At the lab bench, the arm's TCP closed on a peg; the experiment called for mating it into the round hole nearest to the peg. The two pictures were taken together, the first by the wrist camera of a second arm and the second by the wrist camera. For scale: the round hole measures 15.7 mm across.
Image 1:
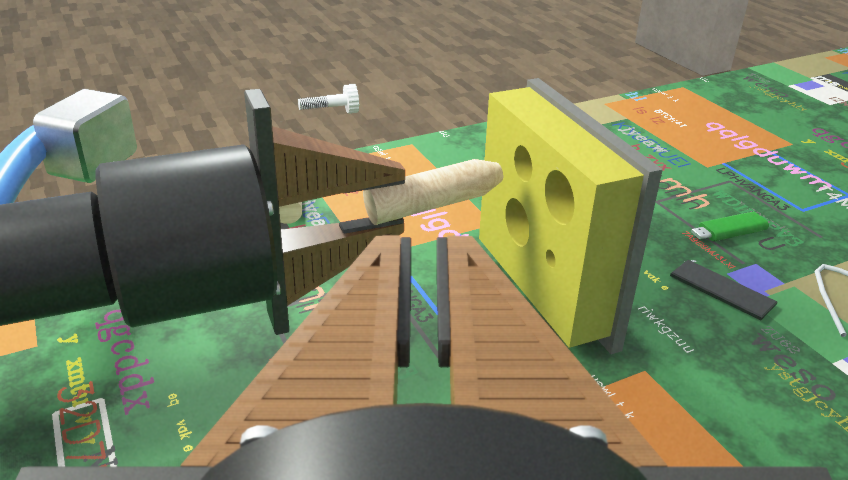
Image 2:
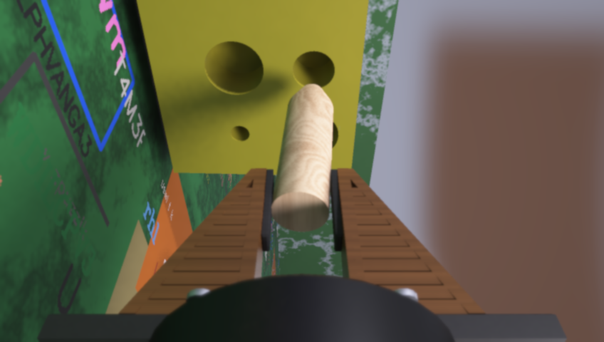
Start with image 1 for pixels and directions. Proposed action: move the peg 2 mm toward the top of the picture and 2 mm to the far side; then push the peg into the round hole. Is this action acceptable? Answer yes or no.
No. Swing the peg's rear end 3.4 degrees toward the top of the picture, pivoting on its tip. Then make that move, and slide it straight in.
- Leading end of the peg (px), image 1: (498, 172)
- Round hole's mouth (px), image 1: (523, 163)
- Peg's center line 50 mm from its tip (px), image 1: (386, 201)
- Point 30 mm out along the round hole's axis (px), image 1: (458, 176)
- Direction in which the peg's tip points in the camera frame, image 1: [0.91, -0.26, 0.32]
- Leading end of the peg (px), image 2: (311, 94)
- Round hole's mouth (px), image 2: (313, 70)
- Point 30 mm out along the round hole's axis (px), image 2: (313, 115)
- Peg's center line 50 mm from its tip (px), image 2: (301, 194)
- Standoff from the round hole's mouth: 13 mm
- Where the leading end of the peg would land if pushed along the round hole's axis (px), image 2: (312, 76)
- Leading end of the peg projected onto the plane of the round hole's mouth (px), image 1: (525, 167)
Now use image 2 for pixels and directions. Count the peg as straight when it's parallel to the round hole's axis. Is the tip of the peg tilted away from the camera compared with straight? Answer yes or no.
no
